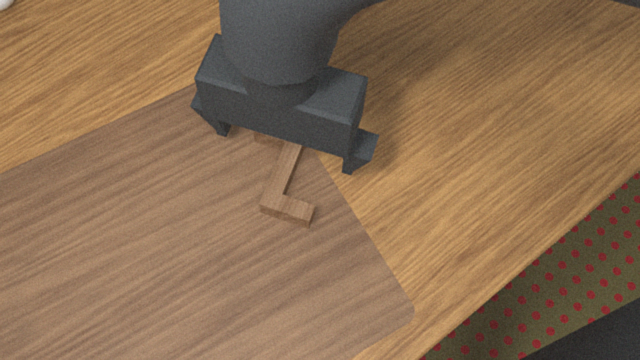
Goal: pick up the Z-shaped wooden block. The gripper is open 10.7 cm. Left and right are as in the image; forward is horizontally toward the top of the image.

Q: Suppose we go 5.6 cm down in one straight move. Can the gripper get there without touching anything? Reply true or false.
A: false
